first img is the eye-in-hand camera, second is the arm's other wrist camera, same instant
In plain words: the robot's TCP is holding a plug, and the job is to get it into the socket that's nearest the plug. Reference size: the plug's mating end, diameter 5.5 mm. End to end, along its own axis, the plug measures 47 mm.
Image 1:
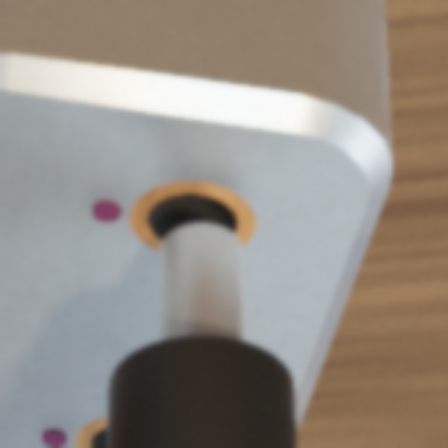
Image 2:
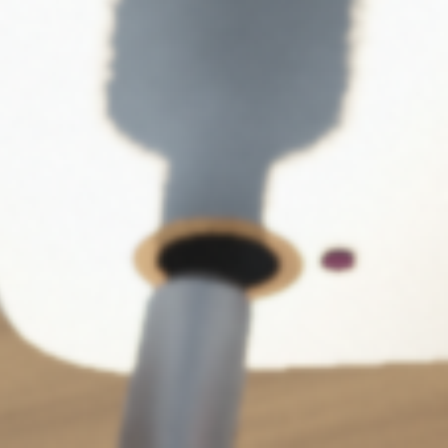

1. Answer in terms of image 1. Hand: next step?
Tilt the plug's back end 2 degrees to the left, pivoting on its leading end. Shift the plug 1 mm to the left. Then slide it straight in.
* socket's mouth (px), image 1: (192, 221)
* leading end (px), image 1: (201, 238)
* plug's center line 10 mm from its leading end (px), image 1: (201, 373)
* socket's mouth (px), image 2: (218, 262)
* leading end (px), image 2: (202, 291)
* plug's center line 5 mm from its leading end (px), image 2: (185, 391)
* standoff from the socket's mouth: 1 mm
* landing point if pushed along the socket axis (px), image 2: (206, 264)
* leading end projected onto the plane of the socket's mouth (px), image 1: (202, 221)
